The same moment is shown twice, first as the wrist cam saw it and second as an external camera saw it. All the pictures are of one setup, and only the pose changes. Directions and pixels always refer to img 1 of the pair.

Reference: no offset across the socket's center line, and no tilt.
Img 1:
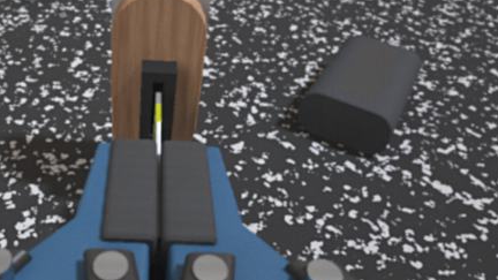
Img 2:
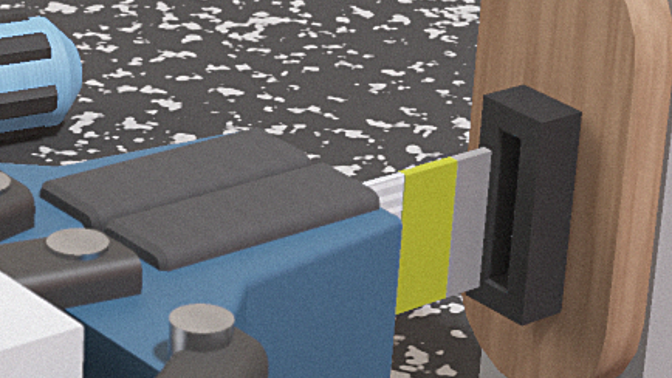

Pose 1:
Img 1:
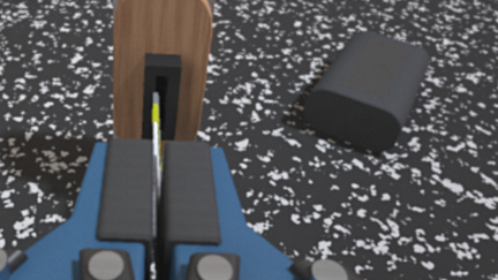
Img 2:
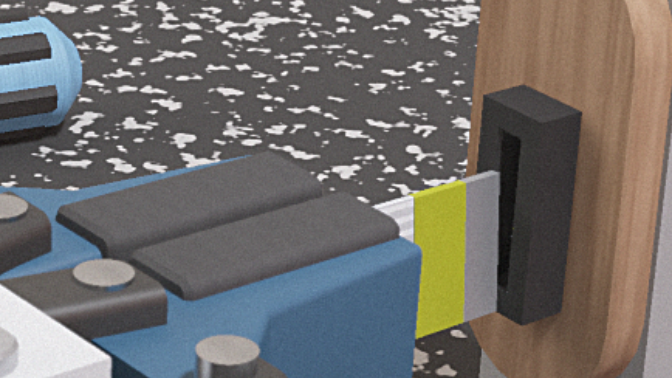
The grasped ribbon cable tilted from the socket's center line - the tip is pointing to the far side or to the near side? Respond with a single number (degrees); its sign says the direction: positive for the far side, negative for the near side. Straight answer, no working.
0
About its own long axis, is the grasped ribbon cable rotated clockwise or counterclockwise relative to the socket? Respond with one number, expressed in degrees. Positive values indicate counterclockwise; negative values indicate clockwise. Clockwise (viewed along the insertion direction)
5
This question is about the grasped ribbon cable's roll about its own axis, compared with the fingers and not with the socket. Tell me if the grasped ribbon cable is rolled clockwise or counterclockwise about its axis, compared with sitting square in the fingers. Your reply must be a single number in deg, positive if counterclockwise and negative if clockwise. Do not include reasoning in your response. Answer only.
5
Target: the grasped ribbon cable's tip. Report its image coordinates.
[157, 117]
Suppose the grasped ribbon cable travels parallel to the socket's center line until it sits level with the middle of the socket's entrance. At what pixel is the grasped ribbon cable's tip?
[157, 116]

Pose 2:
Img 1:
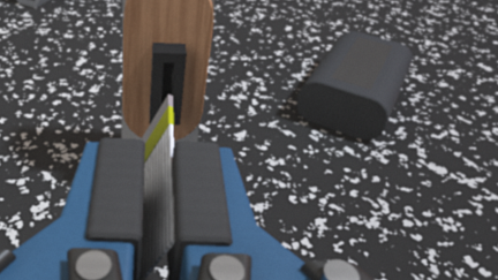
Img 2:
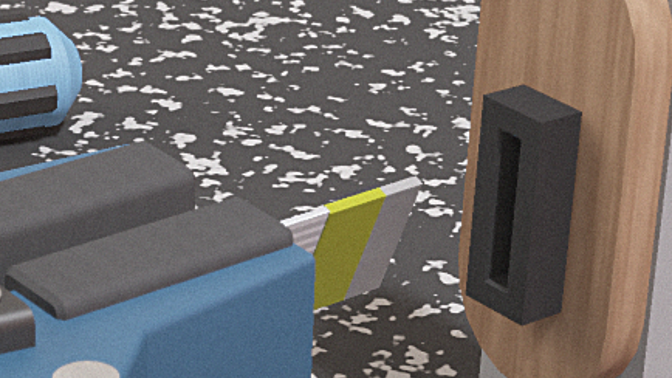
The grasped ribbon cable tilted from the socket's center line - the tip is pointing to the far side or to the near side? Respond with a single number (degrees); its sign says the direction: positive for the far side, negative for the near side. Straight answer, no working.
-2
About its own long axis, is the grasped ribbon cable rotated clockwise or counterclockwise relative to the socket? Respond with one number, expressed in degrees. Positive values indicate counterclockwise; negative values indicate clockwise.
-23
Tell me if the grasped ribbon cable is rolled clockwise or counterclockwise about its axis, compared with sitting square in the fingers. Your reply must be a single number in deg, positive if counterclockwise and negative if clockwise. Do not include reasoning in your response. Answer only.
-23
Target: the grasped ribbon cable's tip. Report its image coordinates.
[156, 117]
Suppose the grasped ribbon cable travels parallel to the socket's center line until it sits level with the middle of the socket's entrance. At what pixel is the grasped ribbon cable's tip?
[156, 92]
